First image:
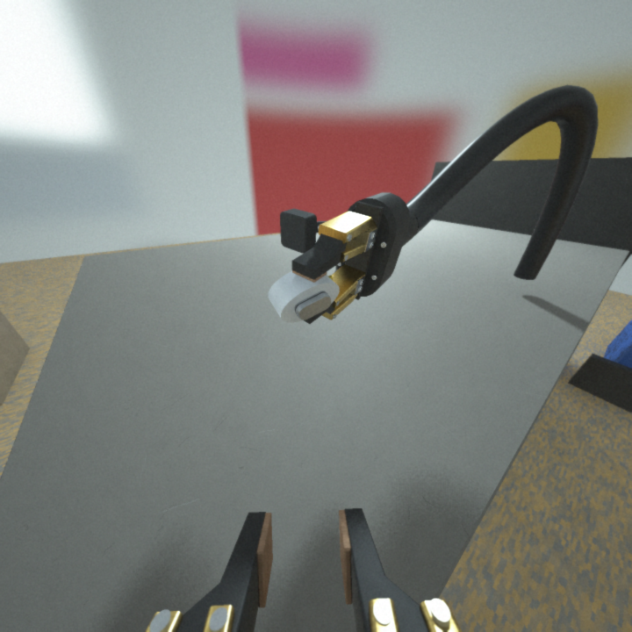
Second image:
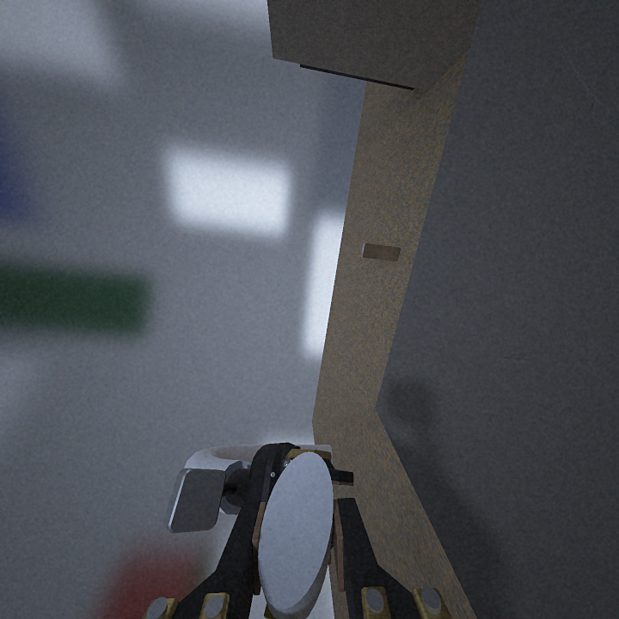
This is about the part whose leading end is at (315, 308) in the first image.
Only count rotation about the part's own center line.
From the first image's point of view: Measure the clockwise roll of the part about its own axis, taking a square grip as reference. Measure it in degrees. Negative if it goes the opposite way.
-16

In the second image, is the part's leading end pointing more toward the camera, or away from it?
Away
